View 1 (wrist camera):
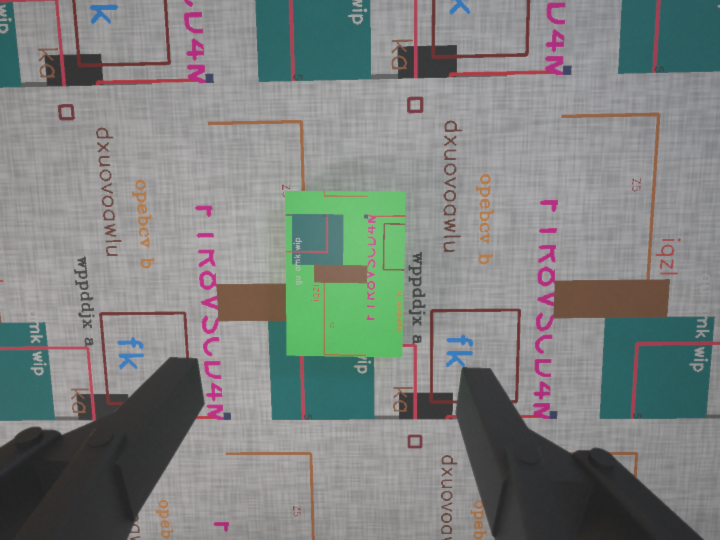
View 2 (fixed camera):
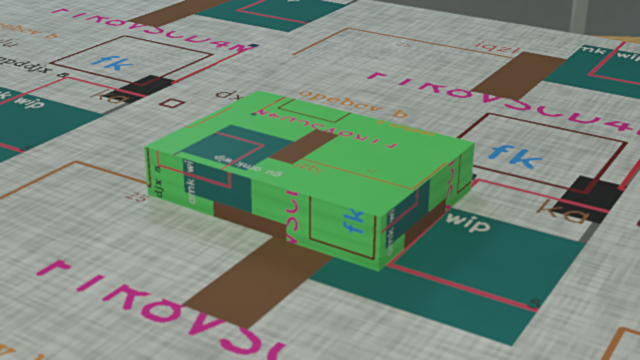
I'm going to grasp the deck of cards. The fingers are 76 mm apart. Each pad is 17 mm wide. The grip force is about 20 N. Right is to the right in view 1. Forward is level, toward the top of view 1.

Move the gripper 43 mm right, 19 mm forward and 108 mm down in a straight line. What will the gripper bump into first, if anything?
The deck of cards
